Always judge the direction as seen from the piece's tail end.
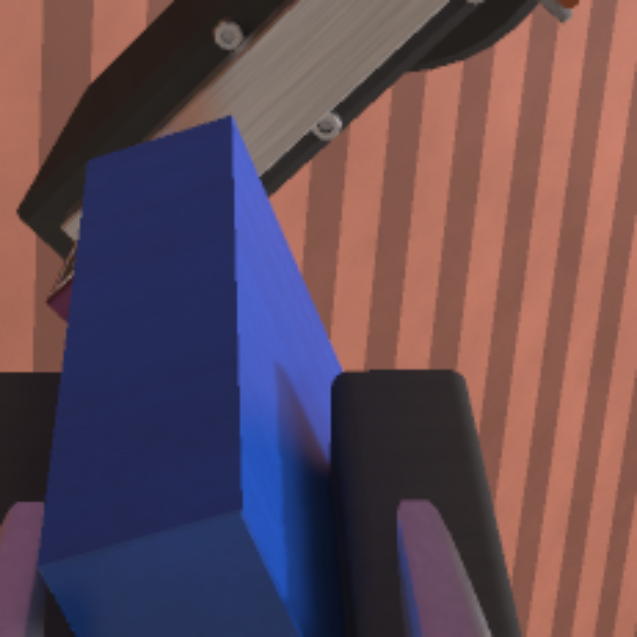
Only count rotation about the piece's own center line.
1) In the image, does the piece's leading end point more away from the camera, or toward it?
away
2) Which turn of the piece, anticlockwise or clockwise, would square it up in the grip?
clockwise
